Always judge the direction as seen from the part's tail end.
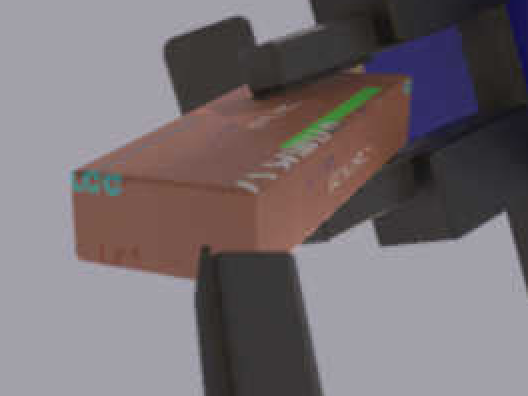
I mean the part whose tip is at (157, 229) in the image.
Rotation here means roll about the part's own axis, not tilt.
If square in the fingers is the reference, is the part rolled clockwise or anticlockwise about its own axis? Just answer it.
anticlockwise

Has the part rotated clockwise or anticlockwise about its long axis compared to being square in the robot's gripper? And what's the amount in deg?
20° anticlockwise
